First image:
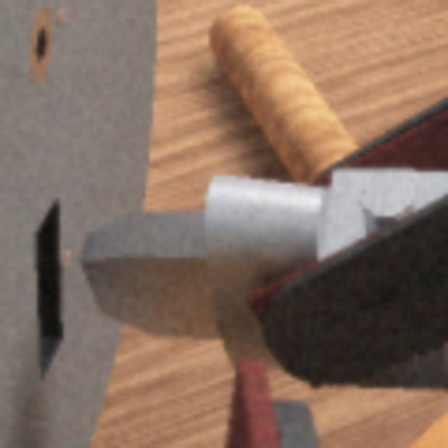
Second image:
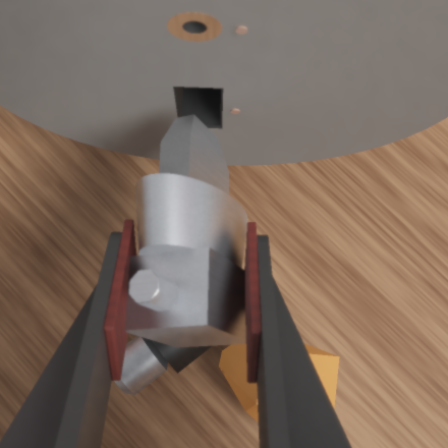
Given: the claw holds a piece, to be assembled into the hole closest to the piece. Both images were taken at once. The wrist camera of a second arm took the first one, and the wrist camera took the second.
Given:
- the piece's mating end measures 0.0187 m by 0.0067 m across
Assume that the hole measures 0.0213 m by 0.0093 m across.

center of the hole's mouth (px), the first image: (49, 289)
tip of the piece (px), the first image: (93, 274)
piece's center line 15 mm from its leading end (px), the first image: (209, 277)
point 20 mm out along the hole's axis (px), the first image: (202, 309)
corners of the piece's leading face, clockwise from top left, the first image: (86, 233), (106, 285), (100, 313), (79, 262)
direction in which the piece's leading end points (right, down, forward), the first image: [-0.94, -0.03, 0.35]
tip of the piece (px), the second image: (197, 128)
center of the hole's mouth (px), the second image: (199, 109)
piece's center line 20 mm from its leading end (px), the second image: (194, 216)
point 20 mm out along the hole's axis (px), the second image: (195, 195)
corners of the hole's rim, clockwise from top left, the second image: (175, 87), (220, 89), (220, 127), (181, 126)
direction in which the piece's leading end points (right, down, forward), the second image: [0.02, -0.94, 0.35]
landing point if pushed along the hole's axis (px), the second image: (198, 103)
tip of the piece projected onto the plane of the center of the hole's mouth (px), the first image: (48, 268)
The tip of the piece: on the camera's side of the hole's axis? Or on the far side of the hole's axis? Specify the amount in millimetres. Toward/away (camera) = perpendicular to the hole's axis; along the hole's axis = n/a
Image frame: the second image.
3.2 mm to the camera's side
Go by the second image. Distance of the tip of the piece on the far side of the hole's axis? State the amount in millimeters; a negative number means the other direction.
-3.2
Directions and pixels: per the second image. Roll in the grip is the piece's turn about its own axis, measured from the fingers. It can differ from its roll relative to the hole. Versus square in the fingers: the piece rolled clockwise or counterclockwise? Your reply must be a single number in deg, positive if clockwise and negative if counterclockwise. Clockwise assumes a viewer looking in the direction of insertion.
-25
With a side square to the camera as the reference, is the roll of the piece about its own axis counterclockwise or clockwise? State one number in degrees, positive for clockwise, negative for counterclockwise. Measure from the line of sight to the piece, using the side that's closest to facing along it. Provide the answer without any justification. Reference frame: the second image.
-28
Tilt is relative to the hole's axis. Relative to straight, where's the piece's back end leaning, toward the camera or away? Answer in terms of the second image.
It's leaning toward the camera.
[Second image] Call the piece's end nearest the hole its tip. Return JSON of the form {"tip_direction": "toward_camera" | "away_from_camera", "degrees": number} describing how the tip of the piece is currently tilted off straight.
{"tip_direction": "away_from_camera", "degrees": 6}
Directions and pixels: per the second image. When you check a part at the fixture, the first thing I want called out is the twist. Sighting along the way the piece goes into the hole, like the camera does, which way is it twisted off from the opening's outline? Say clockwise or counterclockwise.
counterclockwise
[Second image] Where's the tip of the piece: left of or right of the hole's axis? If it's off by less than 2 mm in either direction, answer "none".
none
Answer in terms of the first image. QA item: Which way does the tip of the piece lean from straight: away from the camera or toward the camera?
The tip leans 3° away from the camera.
